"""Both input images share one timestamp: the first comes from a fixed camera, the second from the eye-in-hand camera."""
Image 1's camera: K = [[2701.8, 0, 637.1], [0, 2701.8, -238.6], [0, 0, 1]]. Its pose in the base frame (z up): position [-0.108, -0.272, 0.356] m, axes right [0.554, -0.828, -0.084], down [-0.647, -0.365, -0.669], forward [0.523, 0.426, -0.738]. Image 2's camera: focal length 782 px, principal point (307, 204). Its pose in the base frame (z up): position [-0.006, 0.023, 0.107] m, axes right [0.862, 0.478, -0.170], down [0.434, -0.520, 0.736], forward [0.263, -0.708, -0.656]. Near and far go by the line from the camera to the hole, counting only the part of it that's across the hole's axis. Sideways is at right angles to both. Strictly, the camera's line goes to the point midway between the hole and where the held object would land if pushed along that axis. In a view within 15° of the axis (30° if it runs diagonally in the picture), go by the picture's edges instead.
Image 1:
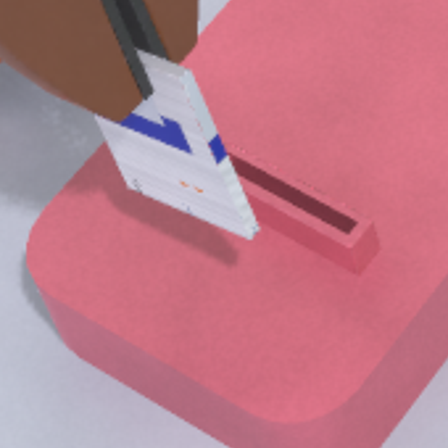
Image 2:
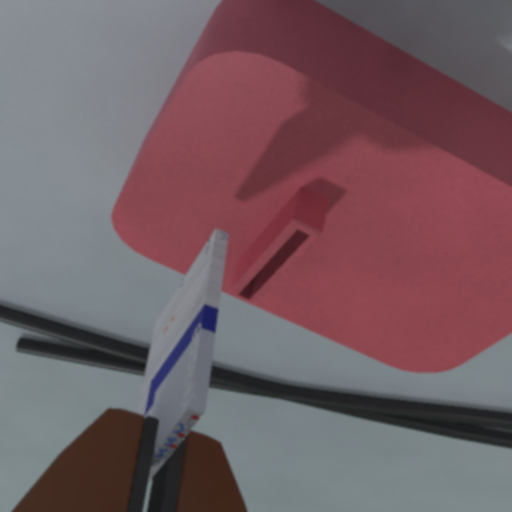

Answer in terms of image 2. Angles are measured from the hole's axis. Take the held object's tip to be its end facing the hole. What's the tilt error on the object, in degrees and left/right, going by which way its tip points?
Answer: 7° left

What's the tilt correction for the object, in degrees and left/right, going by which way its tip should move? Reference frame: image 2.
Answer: 7° right

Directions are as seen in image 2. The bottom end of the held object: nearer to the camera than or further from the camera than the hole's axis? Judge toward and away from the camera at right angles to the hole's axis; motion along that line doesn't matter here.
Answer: Nearer

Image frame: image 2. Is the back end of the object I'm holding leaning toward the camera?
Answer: Yes.

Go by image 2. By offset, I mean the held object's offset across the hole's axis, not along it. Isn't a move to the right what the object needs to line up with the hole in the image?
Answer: Yes

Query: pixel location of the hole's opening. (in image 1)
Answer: (287, 192)

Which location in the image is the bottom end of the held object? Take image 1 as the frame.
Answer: (193, 209)

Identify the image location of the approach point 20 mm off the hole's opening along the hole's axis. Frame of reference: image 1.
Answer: (261, 114)

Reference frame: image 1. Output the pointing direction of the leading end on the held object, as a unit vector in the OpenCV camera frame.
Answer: [0.21, 0.77, 0.60]

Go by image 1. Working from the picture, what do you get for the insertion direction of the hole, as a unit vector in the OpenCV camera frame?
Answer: [0.08, 0.67, 0.74]

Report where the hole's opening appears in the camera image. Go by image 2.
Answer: (271, 266)

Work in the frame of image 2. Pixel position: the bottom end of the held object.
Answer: (190, 278)

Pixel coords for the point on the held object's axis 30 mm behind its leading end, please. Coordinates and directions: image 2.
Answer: (161, 444)

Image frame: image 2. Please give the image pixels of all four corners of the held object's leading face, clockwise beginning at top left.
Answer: (216, 227), (228, 232), (167, 323), (156, 319)

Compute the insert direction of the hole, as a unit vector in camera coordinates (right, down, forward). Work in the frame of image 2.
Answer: [0.17, -0.74, 0.66]

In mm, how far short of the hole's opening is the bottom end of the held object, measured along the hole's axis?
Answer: 11.5 mm

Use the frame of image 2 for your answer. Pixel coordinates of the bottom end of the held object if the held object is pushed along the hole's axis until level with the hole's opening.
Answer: (208, 223)

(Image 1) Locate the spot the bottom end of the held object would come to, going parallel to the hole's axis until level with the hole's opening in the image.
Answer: (210, 252)

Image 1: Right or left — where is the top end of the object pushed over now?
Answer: It is pushed over to the left.

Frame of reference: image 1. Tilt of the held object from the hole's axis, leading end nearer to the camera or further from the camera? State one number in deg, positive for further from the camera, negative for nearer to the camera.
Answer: -12

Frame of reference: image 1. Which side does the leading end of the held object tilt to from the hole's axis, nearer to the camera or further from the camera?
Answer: Nearer
